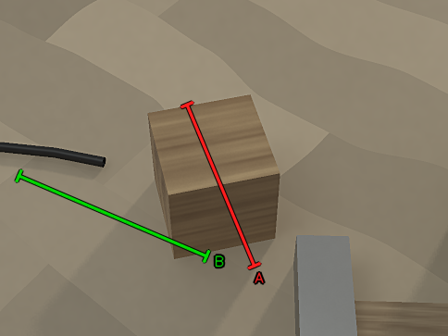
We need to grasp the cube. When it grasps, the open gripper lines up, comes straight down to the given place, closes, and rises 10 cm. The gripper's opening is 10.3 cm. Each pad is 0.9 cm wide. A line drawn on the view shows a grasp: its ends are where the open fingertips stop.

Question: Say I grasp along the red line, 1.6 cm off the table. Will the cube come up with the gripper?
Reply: Yes
